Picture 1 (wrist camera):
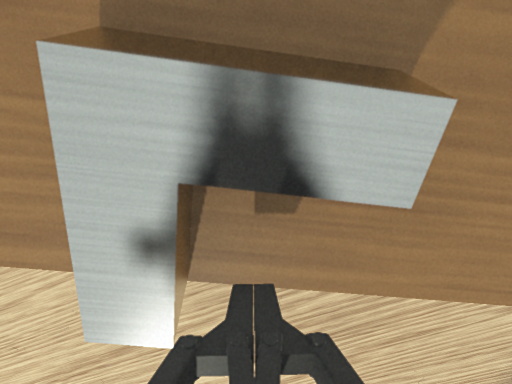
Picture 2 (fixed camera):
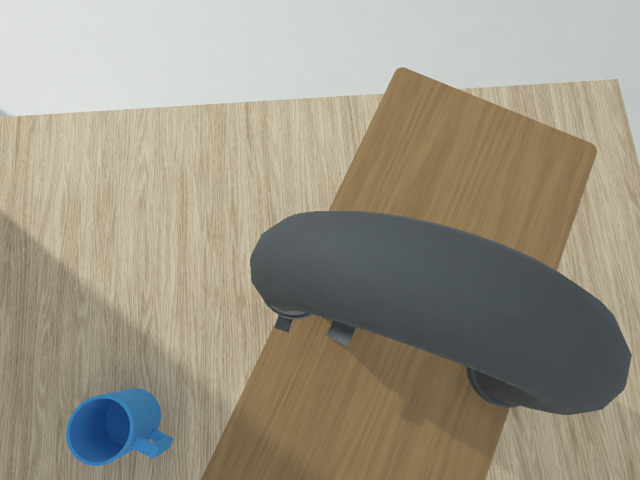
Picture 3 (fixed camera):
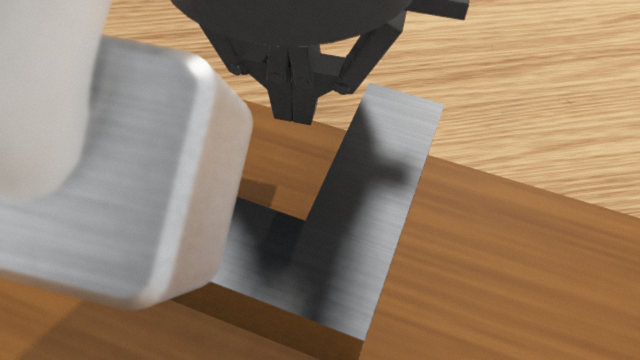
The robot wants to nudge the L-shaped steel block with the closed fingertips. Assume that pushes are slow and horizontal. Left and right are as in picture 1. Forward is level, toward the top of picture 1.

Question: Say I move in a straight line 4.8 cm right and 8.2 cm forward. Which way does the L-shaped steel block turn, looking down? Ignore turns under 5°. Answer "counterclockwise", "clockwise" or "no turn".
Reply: counterclockwise
